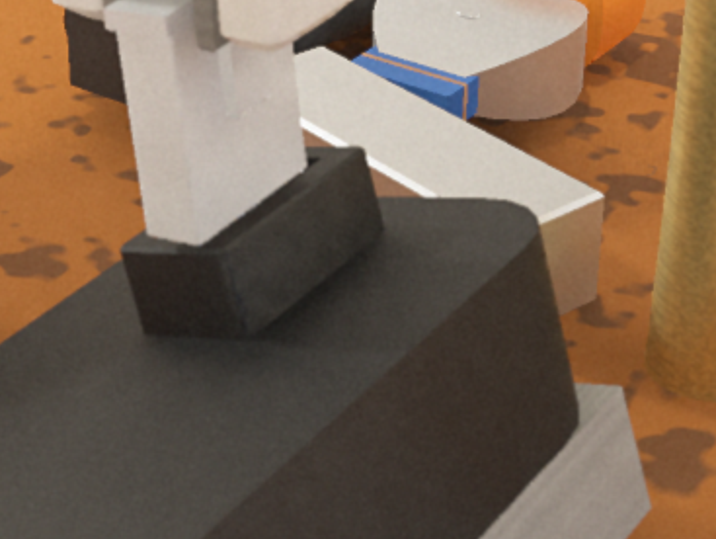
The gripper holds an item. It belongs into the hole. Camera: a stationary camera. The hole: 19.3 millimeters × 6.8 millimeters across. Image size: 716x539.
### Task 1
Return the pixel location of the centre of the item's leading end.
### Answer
[229, 201]
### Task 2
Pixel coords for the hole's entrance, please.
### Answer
[244, 194]
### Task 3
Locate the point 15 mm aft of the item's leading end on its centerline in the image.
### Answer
[210, 60]
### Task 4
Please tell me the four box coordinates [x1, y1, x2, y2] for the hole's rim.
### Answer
[161, 157, 323, 235]
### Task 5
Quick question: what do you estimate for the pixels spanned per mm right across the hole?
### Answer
9.9
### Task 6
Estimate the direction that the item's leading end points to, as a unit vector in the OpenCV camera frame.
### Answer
[0.10, 0.91, 0.40]
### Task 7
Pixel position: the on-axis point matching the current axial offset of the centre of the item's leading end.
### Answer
[241, 183]
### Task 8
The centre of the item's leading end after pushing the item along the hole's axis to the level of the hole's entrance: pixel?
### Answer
[232, 213]
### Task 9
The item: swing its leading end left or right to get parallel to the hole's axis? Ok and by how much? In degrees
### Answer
right, 7 degrees
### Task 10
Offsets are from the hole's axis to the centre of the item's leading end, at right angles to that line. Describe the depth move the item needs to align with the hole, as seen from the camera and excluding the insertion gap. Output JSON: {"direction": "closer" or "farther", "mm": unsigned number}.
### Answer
{"direction": "farther", "mm": 5}
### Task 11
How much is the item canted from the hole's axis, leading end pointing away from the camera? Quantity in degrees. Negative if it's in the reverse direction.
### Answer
+6
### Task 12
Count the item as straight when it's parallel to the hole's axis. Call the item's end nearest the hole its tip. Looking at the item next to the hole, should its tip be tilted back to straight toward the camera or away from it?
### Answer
Its tip should be tilted back toward the camera.
